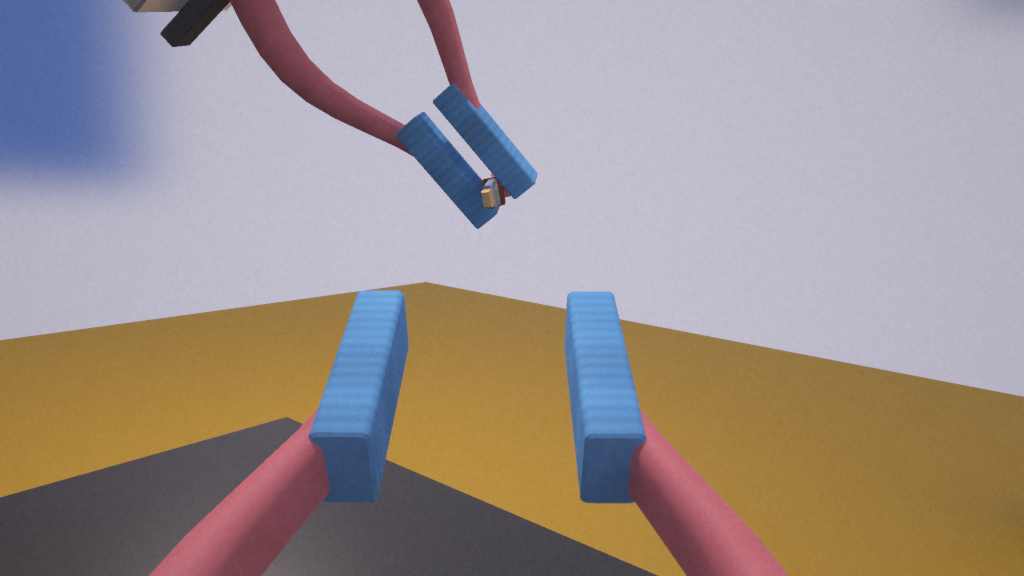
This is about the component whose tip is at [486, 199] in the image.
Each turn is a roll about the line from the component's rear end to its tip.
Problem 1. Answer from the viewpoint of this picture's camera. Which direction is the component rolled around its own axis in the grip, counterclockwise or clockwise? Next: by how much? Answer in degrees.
Clockwise, 29 degrees

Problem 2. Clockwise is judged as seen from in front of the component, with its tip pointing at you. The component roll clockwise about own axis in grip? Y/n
Yes
